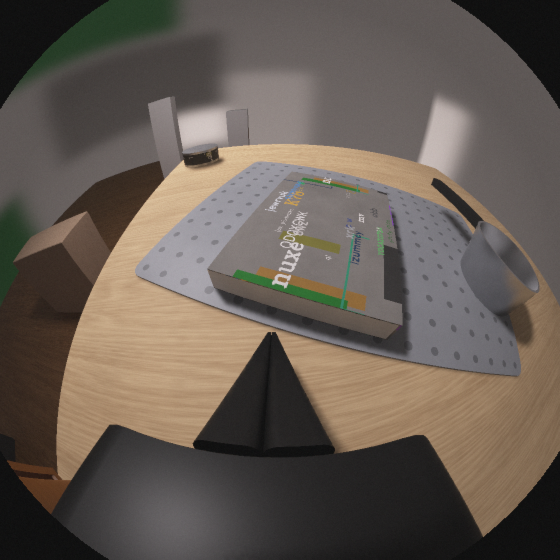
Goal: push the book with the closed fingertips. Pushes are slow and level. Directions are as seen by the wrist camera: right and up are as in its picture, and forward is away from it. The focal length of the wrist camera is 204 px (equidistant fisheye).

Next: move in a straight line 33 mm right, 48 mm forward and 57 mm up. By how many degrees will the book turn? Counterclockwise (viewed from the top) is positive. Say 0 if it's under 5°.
0
